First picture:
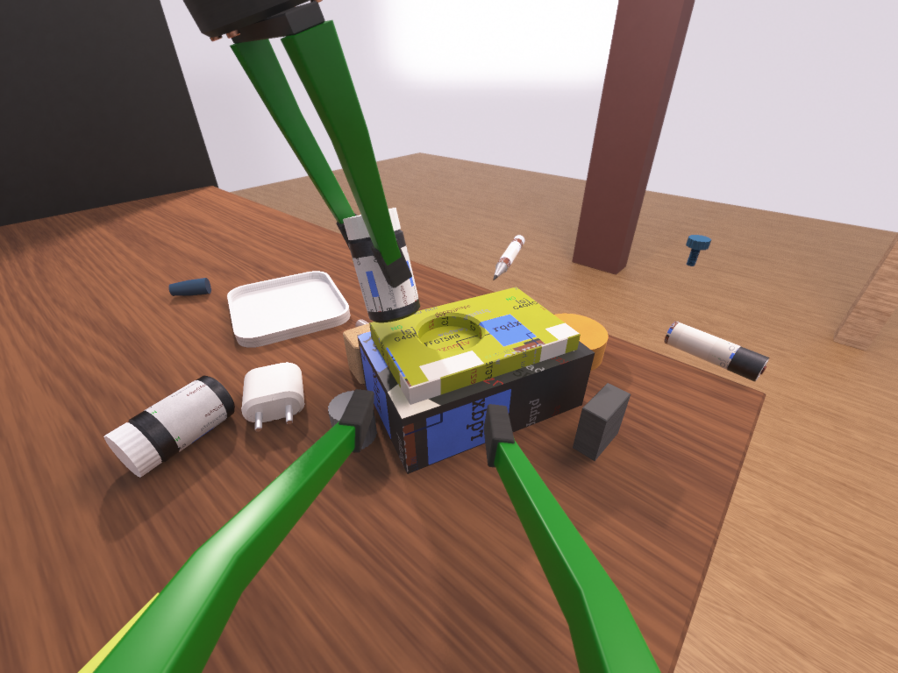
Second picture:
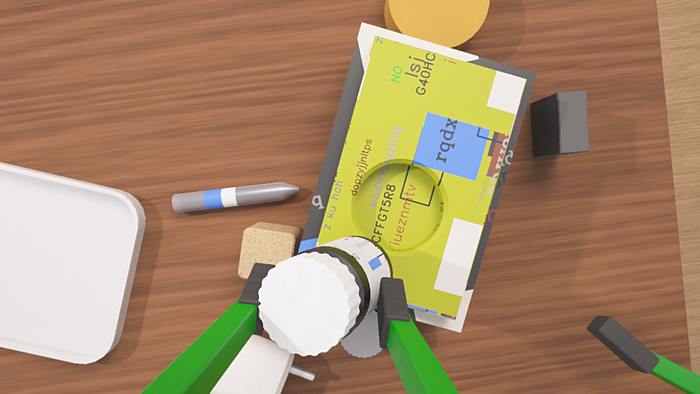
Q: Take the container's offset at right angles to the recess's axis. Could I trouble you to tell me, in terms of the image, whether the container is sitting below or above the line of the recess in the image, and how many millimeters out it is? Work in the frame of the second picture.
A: Below, 28 mm

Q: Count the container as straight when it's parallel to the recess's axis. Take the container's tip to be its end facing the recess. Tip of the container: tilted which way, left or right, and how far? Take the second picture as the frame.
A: 18° to the right

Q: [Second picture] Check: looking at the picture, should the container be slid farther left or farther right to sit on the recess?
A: Farther right
